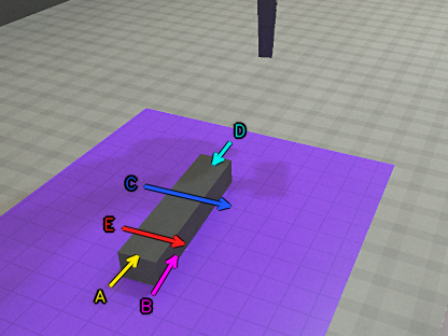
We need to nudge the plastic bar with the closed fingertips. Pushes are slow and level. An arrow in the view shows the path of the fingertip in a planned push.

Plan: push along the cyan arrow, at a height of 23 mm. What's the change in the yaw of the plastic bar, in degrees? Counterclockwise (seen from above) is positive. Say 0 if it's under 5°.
0
